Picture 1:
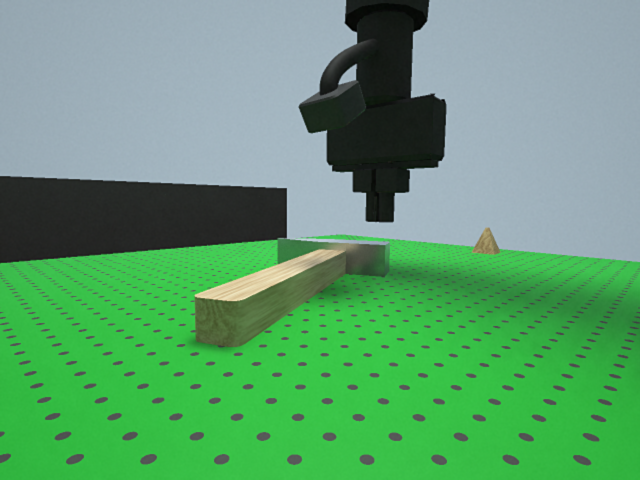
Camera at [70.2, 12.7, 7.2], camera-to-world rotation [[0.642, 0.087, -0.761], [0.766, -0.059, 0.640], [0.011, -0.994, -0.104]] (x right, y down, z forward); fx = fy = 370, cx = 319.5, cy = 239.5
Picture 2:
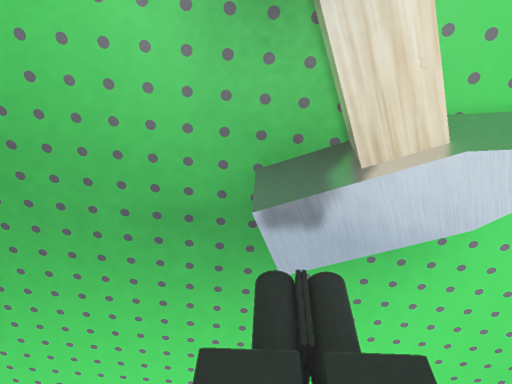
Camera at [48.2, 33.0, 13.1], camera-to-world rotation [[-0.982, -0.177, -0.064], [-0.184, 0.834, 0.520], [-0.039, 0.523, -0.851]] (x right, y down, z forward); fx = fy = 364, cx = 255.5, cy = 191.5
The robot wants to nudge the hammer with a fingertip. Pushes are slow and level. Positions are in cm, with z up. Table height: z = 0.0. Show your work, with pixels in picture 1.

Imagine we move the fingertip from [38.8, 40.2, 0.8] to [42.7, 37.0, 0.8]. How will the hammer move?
Center of mass: [337, 257]
Path: [327, 257] to [329, 265]
Looking along the push, its line passes 0.8 cm right of the center of mass.
Pushing on the right turns it counterclockwise.
Answer: It slides, and turns counterclockwise by about 15° (seen from above).
